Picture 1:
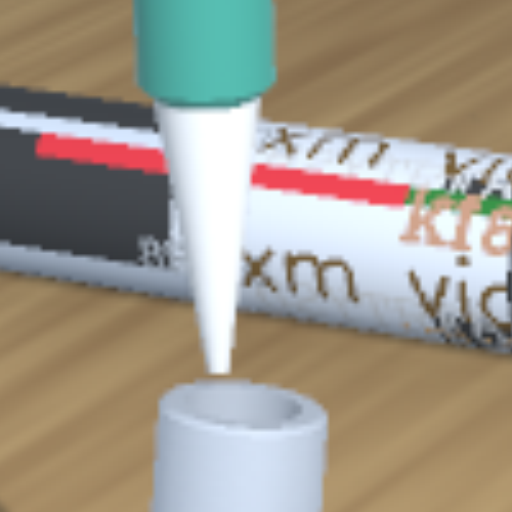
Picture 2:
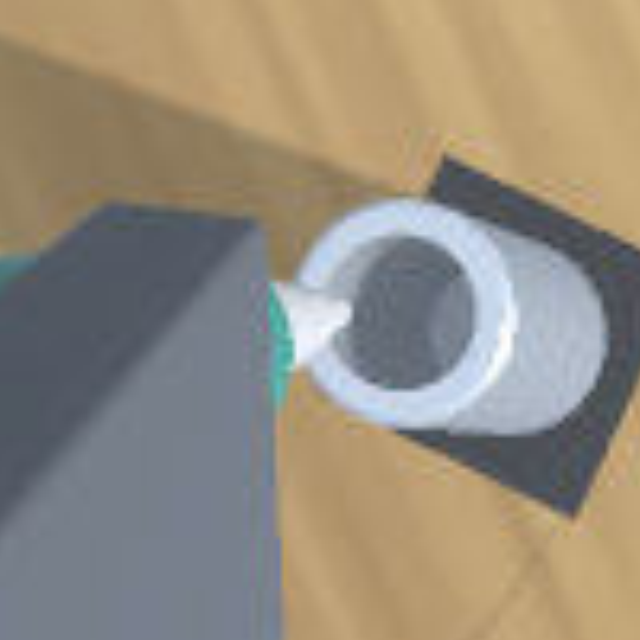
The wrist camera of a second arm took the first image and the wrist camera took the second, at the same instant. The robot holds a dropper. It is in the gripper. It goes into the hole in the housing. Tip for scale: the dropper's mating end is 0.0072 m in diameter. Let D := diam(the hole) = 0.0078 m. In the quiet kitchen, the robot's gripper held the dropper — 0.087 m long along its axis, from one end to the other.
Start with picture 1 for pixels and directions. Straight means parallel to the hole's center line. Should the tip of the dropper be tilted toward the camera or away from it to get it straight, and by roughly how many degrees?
Toward the camera, 5°

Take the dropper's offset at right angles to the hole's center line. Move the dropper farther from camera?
No

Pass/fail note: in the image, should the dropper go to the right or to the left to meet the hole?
To the right

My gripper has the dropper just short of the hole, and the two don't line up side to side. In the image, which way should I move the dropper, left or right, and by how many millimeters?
Right, 1.8 mm

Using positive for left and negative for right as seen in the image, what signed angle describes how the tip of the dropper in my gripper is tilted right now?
-6°

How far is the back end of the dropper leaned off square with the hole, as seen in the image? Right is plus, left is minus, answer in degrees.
-6°

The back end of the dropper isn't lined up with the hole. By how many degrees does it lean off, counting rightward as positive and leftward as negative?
-6°
